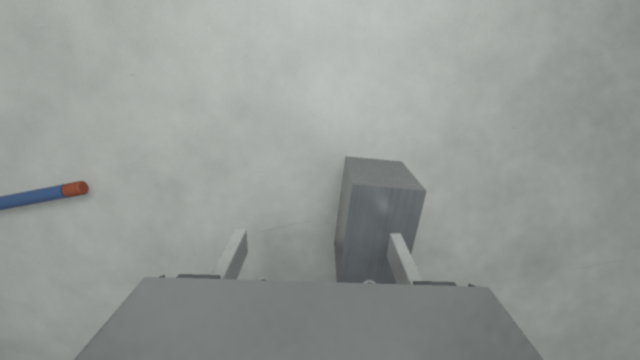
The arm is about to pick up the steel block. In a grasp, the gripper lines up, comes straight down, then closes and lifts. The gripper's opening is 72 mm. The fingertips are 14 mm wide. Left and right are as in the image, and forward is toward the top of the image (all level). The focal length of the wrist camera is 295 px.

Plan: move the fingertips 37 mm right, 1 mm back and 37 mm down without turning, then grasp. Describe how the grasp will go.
It's held firmly, and lifts cleanly.
